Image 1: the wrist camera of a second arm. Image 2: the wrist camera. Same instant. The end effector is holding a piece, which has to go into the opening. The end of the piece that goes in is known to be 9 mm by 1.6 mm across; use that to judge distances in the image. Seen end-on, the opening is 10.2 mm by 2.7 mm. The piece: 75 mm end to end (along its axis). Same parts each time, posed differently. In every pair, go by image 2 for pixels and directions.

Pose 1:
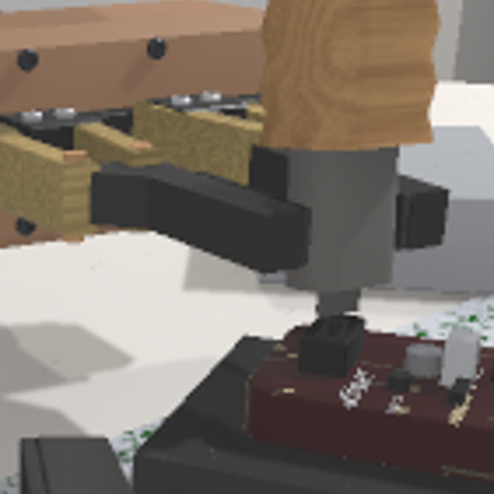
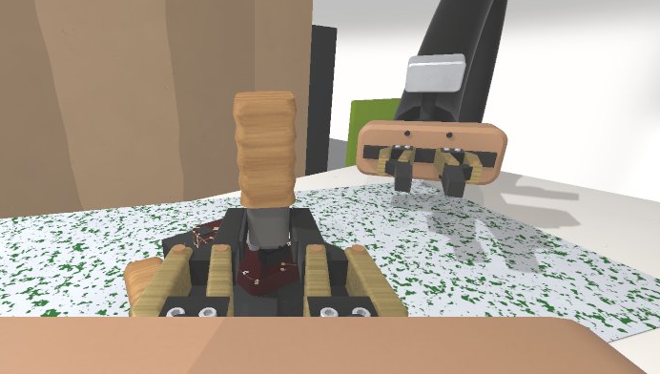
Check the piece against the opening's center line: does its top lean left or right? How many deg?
left, 2°

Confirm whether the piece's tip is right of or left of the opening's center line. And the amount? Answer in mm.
left, 2.5 mm

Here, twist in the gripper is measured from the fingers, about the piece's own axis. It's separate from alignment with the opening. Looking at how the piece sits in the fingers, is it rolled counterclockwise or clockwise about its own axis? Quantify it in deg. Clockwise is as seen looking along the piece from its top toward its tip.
counterclockwise, 2°

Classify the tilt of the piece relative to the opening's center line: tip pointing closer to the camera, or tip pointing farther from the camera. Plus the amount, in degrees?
farther, 7°

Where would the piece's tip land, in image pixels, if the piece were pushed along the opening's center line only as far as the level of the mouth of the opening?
[269, 250]

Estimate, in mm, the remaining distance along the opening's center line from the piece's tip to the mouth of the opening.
1.3 mm

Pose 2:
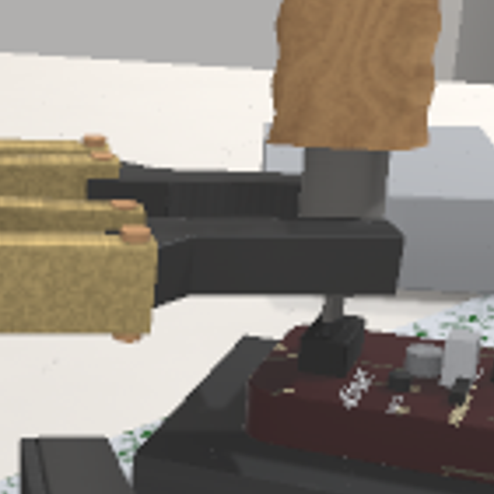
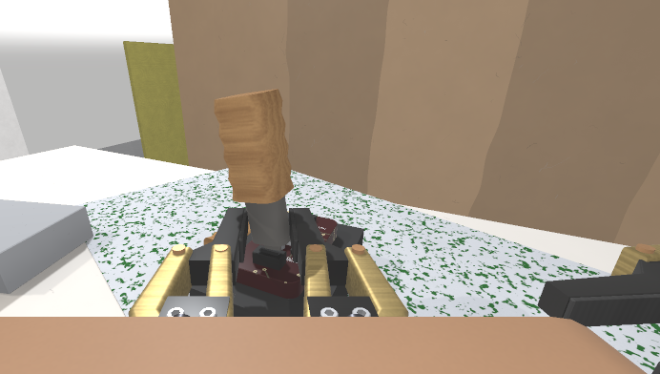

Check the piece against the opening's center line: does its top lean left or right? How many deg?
left, 8°

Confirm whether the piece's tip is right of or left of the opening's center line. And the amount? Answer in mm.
right, 2.0 mm

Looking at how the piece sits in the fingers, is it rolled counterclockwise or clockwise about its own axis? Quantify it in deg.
clockwise, 30°

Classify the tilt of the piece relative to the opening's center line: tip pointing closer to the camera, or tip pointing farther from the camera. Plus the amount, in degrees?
closer, 2°

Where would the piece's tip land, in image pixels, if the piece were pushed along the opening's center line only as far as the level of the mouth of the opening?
[273, 252]

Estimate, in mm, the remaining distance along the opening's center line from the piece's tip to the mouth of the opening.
2.2 mm

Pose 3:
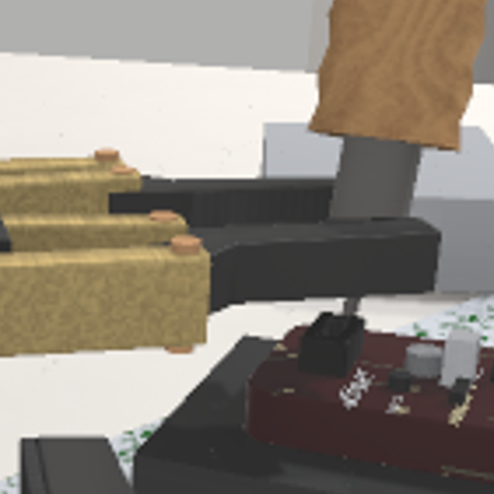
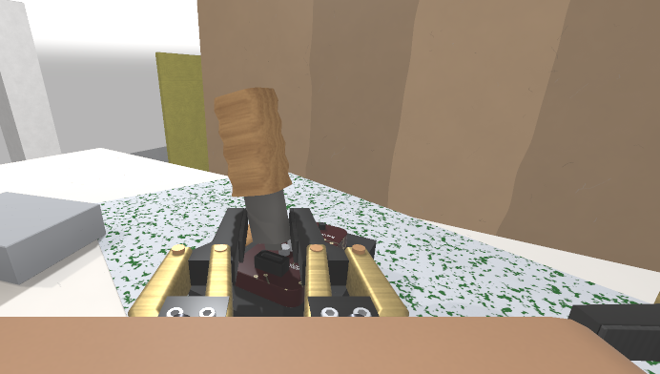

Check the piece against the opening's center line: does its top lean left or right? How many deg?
left, 11°

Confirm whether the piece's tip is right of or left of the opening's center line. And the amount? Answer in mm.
right, 1.0 mm

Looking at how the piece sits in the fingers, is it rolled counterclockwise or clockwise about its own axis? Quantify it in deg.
clockwise, 31°

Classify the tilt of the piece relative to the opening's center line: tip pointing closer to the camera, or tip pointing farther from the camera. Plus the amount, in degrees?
closer, 9°

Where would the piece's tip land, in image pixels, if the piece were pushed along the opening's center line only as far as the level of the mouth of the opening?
[273, 254]

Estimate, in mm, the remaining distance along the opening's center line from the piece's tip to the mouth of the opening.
2.6 mm

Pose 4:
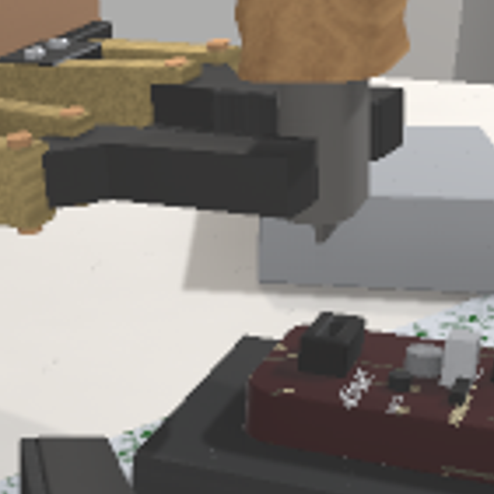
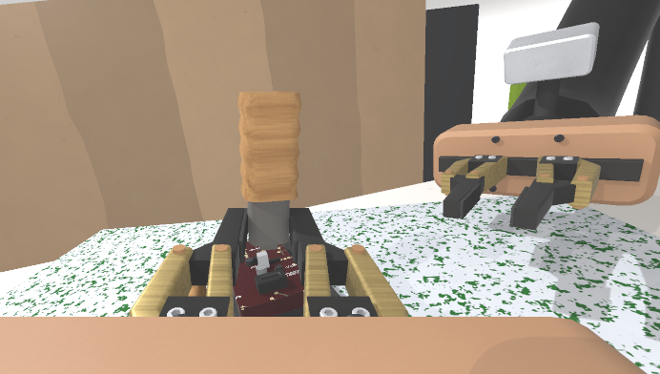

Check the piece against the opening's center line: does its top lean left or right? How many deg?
right, 8°

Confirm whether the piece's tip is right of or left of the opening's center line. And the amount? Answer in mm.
right, 1.3 mm

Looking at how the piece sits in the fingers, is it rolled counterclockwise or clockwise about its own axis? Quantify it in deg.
counterclockwise, 12°

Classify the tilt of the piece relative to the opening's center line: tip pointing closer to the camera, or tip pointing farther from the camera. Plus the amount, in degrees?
farther, 3°

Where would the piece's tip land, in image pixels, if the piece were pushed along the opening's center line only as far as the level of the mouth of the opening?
[273, 278]

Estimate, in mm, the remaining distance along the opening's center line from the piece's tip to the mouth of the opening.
17.0 mm

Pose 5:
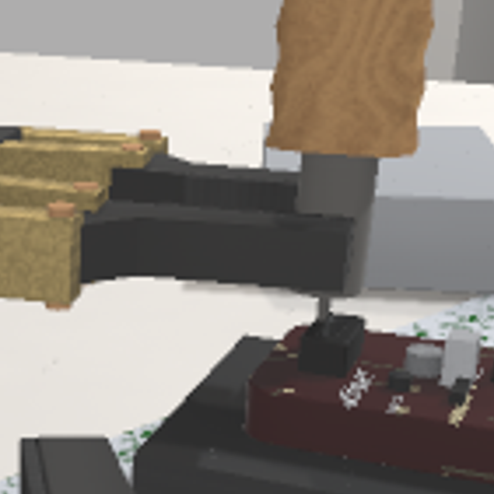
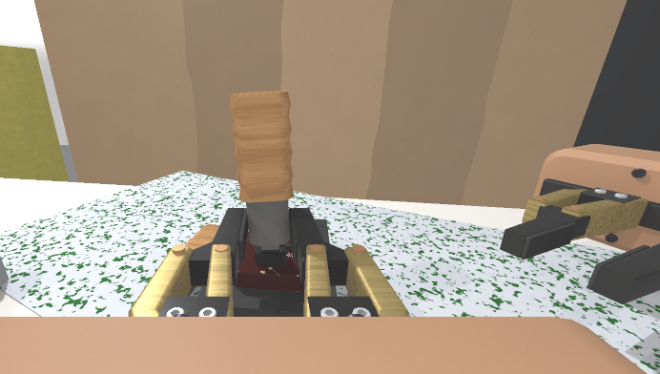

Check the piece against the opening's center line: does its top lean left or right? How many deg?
left, 4°

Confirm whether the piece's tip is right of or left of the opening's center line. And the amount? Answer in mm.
left, 0.2 mm

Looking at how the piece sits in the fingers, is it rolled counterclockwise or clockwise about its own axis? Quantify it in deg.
0°

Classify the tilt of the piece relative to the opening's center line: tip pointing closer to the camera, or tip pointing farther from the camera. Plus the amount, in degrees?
0°

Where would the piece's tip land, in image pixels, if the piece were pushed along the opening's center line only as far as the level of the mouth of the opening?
[270, 252]

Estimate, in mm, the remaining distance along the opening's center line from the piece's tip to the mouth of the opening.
1.9 mm
